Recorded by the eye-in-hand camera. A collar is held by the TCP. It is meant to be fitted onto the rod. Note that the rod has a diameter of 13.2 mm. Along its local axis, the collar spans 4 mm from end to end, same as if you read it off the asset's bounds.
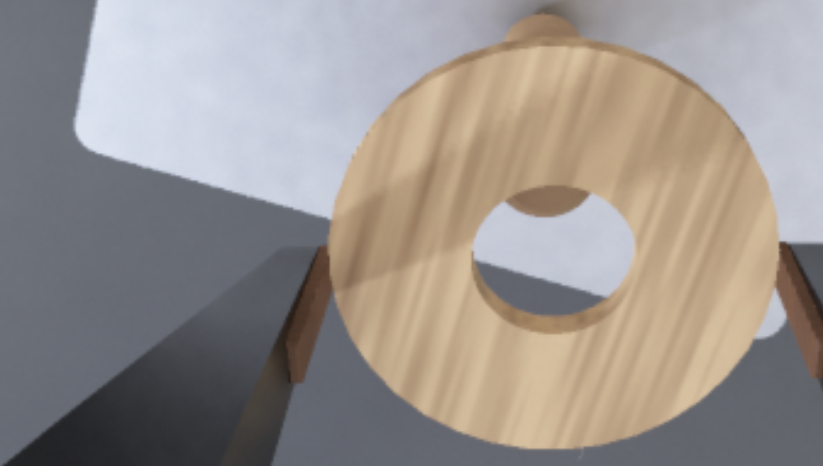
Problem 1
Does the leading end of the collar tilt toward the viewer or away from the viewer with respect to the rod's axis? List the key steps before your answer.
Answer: If it were straight, the collar would be seen about 33° from end-on
It's seen about 28° from end-on
Its rear end leans 33 - 28 = 5° toward the viewer, so its leading end points away from the viewer
Answer: Away

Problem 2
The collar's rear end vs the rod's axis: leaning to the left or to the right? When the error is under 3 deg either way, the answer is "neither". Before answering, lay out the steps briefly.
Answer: Leading end at (553, 245)
10 mm back along its center line: (555, 286)
If it were straight, that would be at (554, 293)
The difference has a component of 0.7 px to the right
At about 8.71 px/mm, that's 0.7 / 8.71 = 0.1 mm
Its rear end leans asin(0.1 / 10) = 1° that way, so its leading end points to the left
Answer: neither

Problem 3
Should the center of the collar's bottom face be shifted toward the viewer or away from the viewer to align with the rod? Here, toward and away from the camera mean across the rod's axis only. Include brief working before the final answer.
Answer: Leading end at (553, 245), rod at (544, 180)
Gap along the axis ≈ 4.5 mm
Pushed straight on, it lands at (553, 226)
Its miss has a component of 45.4 px away from the viewer
Scale that way ≈ 6.83 px/mm
Offset = 45.4 / 6.83 = 6.6 mm
Answer: Toward

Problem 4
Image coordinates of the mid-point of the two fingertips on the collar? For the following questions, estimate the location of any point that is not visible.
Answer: (553, 260)

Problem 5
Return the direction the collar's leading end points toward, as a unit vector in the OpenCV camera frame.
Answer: [-0.01, -0.32, 0.95]

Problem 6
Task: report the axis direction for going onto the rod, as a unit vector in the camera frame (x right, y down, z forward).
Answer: [0.00, -0.41, 0.91]

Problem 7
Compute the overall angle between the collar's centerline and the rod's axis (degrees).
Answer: 6 deg
